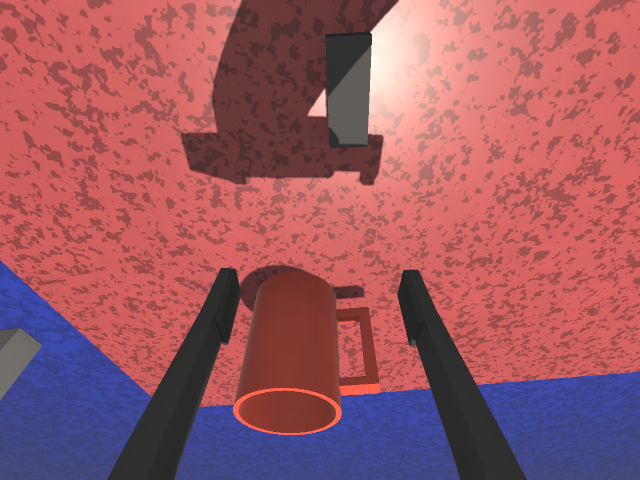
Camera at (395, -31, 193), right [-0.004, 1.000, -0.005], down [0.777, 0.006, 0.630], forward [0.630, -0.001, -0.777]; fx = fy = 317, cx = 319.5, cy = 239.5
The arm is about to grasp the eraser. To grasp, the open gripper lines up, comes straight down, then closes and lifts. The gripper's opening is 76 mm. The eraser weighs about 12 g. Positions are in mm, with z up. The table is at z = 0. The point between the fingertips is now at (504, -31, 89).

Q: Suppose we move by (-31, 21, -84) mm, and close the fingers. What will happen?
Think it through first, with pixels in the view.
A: Open fingertips: (292, 147) and (415, 148)
Their height above the table: 5 mm
Way in: clear.
The fingers overlap it by 8 mm from their tips.
Width at the pads: 22 mm
Once gripped, the pads press on it head-on.
Weight: about 12 g
Center of mass: (347, 94), 26 mm horizontally from the middle of where it's gripped
The pads can hold that.
Answer: It's held firmly, and lifts cleanly.

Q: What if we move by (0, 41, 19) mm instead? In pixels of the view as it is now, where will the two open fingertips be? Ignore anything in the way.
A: (325, 313) and (503, 315)

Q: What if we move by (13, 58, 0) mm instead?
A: (359, 300) and (512, 301)
